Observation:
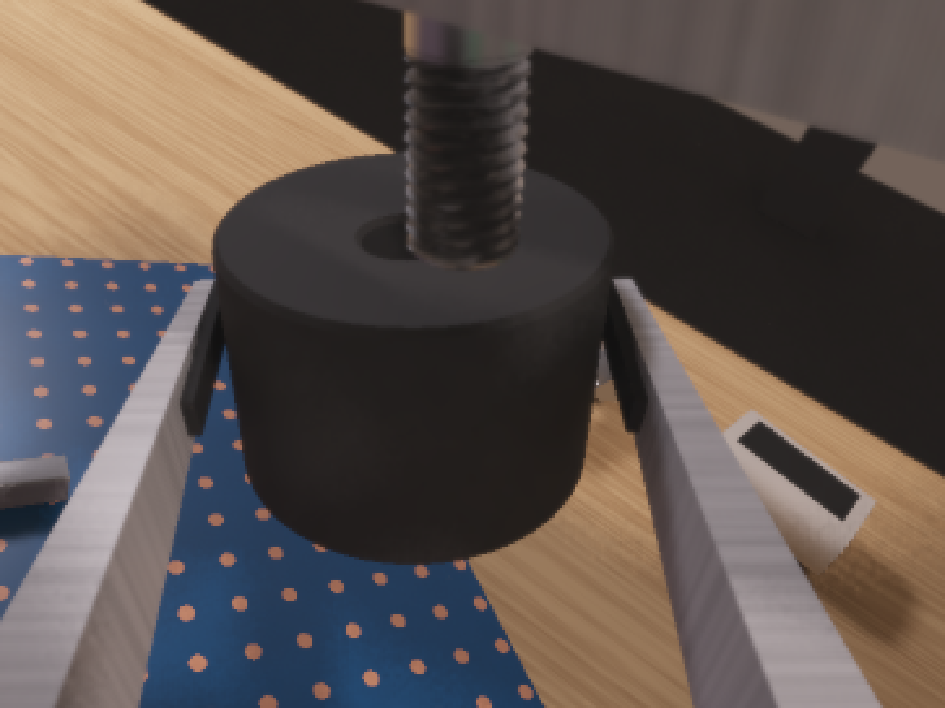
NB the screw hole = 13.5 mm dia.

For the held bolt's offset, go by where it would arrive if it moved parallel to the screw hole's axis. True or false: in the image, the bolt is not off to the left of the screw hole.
True

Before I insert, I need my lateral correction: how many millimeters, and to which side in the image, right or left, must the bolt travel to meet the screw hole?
7 mm, left

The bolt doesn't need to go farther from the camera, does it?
Yes, it does.

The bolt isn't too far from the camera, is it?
No, it isn't.

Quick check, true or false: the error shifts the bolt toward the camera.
True
